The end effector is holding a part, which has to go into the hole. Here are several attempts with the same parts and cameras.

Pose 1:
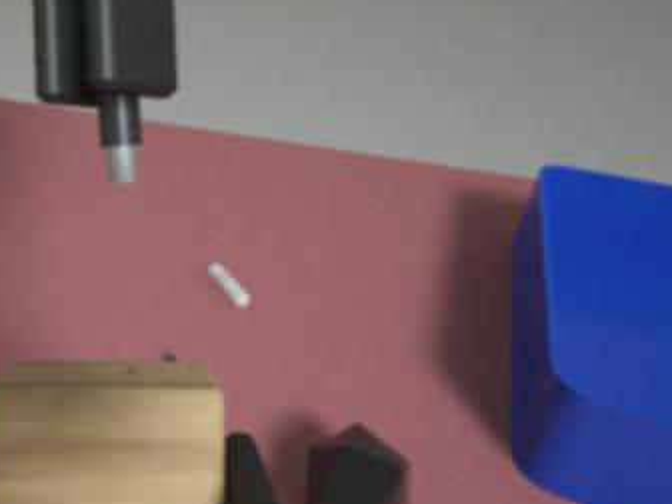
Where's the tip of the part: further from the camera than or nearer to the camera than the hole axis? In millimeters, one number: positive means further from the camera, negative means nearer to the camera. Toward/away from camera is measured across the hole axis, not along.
1.0
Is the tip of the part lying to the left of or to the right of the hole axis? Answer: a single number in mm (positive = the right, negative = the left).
1.1
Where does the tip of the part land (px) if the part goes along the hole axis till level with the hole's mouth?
(125, 369)

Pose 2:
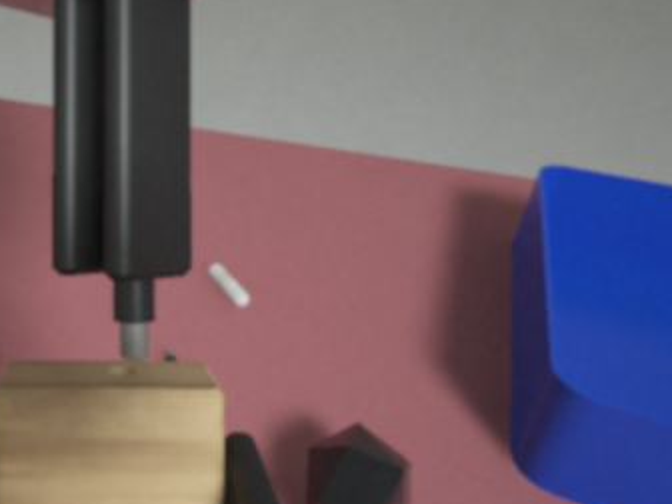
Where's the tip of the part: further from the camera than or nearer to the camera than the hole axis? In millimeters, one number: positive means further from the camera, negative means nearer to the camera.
2.3
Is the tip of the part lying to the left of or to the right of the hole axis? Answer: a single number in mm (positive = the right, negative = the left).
2.6
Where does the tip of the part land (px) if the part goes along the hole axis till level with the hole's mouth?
(135, 367)

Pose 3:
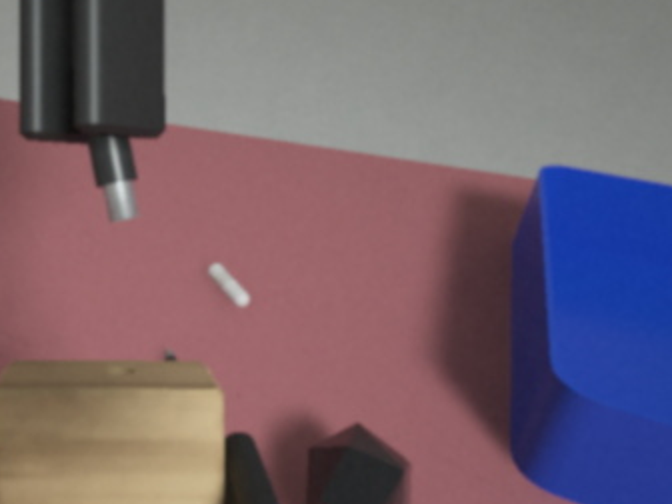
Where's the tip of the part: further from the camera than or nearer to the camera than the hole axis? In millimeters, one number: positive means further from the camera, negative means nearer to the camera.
-1.0
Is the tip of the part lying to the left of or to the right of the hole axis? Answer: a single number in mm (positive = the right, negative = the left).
1.0
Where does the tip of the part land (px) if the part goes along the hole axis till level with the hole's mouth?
(125, 372)

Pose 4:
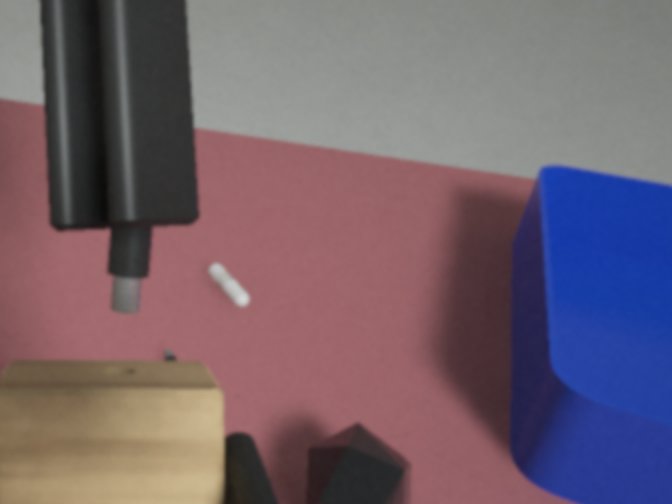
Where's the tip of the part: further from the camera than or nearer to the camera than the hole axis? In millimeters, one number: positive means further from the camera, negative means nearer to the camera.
1.3
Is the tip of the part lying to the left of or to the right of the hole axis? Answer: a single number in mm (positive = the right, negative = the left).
1.0
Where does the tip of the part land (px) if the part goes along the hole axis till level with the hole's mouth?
(125, 368)

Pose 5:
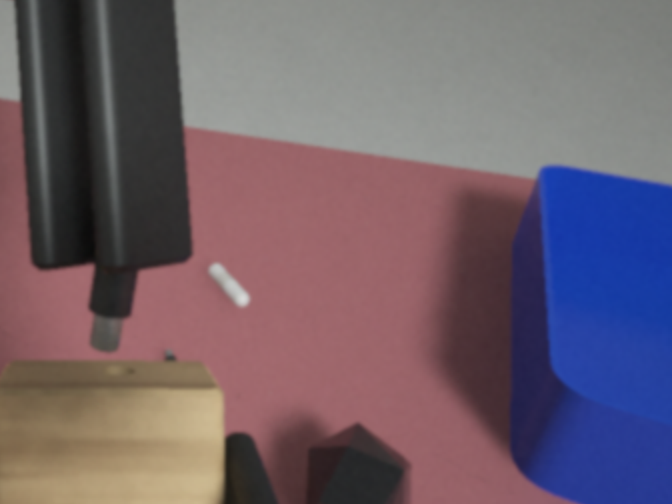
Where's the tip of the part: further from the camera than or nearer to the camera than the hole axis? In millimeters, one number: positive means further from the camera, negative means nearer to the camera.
-1.8
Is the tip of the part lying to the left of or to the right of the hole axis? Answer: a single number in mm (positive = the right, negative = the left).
-2.2
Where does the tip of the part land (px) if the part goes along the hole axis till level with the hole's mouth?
(104, 374)

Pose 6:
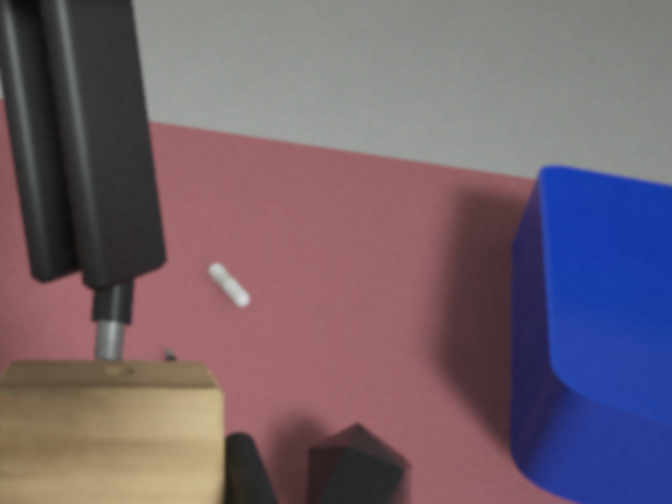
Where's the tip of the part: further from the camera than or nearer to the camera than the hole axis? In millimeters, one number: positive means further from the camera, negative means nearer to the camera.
1.7
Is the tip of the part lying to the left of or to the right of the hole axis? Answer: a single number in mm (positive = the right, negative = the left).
-1.7
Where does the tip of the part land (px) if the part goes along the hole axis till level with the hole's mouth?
(107, 368)

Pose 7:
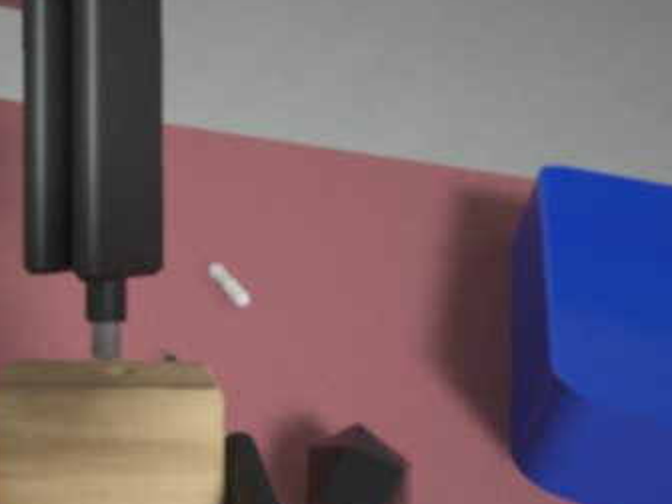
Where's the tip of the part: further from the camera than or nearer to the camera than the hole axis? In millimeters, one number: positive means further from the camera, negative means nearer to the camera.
0.8
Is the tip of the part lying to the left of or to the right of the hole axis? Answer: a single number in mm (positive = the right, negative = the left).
-1.9
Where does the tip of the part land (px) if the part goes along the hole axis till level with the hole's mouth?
(106, 369)
